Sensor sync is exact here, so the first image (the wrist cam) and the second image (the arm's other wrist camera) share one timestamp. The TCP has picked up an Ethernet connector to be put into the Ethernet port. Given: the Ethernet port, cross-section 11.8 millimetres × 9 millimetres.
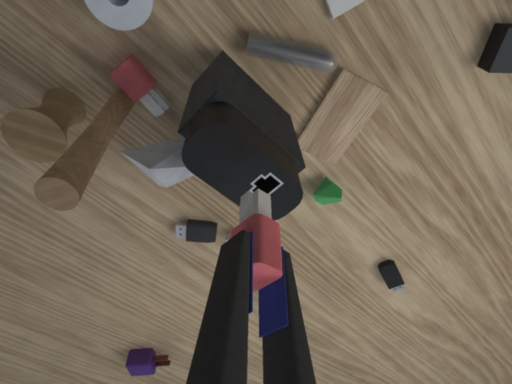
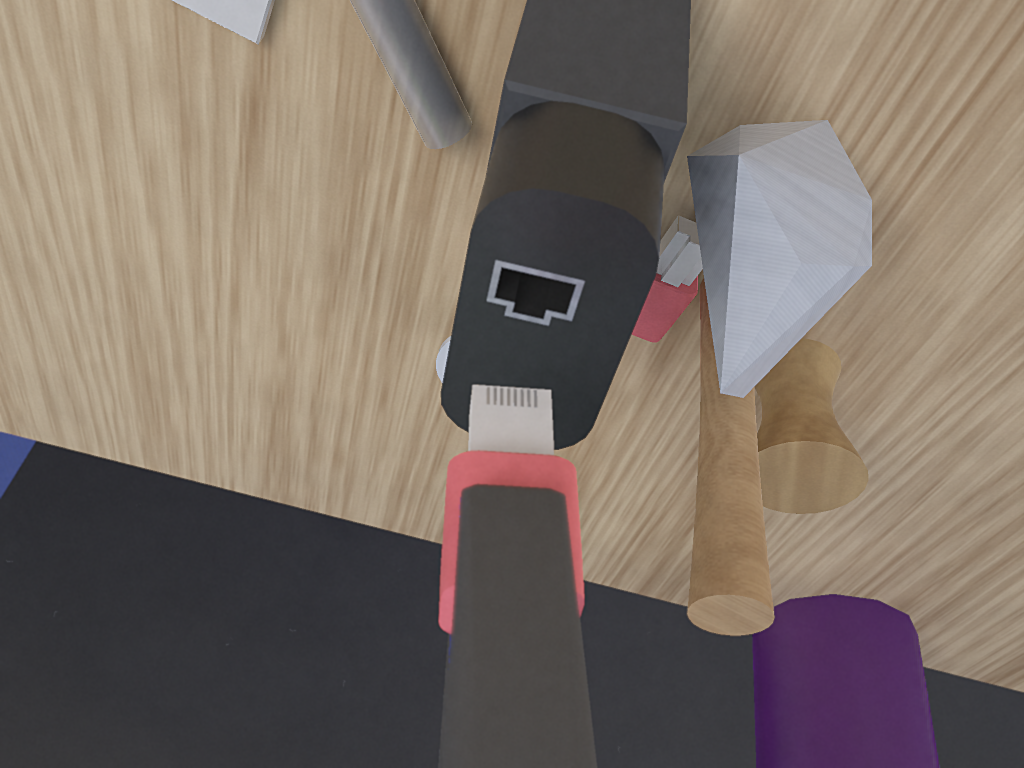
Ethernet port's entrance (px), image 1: (266, 187)
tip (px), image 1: (255, 199)
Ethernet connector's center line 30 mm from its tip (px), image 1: (254, 263)
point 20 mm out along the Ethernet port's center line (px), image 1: (269, 216)
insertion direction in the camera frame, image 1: [-0.04, -0.61, 0.79]
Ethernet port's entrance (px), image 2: (534, 291)
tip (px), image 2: (509, 401)
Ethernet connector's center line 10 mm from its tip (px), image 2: (509, 452)
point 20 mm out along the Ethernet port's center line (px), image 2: (516, 387)
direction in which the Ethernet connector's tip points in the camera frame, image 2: [0.00, -0.72, 0.69]
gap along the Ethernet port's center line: 16.0 mm
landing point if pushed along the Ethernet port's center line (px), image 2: (524, 326)
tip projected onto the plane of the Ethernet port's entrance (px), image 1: (253, 176)

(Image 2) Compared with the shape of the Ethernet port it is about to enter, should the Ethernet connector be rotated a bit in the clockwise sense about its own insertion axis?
Yes

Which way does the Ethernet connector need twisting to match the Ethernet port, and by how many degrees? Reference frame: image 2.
Clockwise, 5°

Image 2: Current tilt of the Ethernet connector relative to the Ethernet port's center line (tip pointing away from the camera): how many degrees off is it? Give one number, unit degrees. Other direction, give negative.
4

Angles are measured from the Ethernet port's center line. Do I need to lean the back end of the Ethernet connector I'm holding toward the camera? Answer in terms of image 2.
No.

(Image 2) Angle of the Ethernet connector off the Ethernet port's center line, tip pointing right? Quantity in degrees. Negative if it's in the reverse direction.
-8

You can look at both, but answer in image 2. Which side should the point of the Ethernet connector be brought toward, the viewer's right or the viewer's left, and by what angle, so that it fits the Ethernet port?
The viewer's right, 8°

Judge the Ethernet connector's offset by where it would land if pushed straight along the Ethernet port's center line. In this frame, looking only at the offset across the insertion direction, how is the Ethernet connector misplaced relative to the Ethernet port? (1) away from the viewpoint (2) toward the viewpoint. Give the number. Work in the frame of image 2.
1

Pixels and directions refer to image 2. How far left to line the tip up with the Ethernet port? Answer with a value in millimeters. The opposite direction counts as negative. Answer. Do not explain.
-0.6

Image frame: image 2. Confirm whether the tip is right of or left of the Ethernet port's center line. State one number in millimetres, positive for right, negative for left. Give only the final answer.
-0.6

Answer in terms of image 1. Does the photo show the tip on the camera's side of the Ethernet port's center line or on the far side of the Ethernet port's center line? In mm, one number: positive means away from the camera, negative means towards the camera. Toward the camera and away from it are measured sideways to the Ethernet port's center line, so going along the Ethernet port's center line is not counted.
-6.3

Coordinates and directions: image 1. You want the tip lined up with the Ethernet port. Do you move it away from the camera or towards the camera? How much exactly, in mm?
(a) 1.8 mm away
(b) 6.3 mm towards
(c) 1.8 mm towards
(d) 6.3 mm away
d
